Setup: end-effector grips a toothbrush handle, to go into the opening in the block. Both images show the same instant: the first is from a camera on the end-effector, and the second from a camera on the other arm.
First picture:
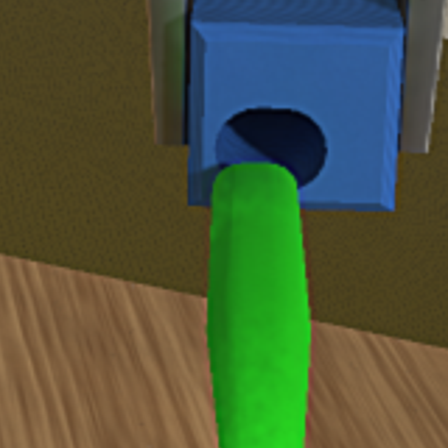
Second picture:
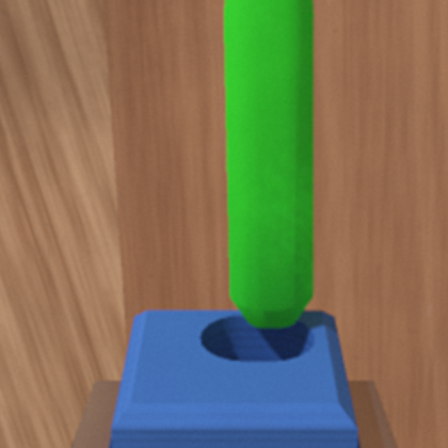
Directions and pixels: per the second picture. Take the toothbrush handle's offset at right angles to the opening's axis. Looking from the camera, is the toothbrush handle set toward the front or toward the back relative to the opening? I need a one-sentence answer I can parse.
It is set toward the back.
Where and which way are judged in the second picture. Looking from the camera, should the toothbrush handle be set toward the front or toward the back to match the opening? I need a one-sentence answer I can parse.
It should be set toward the front.
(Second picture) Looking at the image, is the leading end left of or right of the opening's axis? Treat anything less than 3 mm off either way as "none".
none
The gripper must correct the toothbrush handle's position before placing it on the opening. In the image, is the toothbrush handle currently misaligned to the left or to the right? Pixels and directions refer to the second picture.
To the right
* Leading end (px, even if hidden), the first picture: (254, 181)
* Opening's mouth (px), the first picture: (270, 150)
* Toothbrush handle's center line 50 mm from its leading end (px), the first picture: (259, 352)
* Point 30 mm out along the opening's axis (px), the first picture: (271, 236)
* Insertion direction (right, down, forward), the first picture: [-0.01, -0.25, 0.97]
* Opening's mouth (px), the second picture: (257, 337)
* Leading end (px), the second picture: (271, 319)
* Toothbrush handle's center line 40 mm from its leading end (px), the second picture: (269, 52)
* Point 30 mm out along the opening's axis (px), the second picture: (258, 135)
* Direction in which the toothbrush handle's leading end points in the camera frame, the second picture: [0.02, 0.97, 0.25]
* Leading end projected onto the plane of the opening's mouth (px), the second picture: (271, 320)
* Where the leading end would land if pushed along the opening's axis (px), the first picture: (254, 180)
